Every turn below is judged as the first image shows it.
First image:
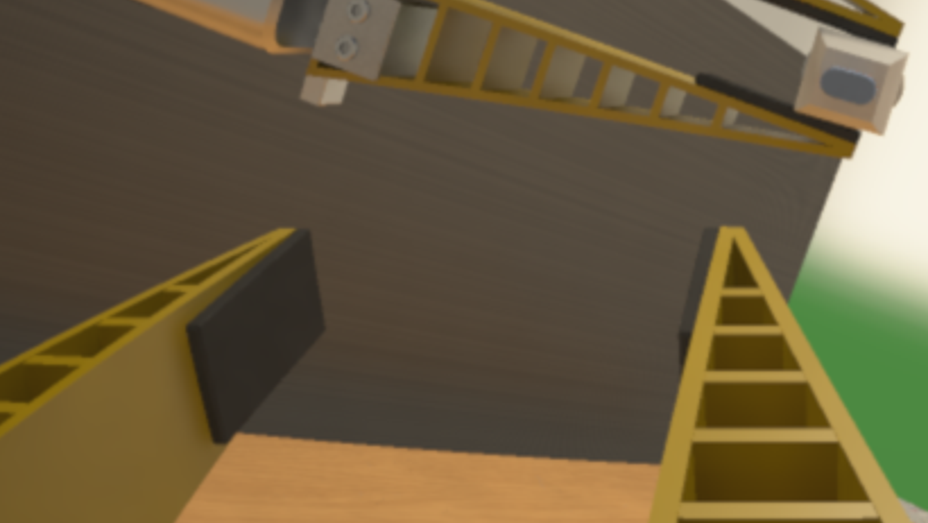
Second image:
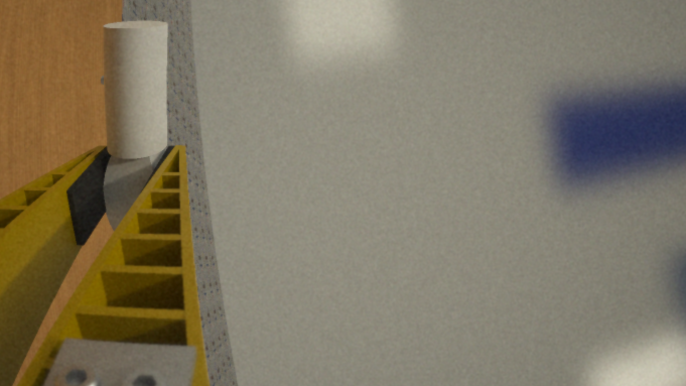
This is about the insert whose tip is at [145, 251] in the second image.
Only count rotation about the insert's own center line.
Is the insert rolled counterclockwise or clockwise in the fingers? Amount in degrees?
counterclockwise, 4°

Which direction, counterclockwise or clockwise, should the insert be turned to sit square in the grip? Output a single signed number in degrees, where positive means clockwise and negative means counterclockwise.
4
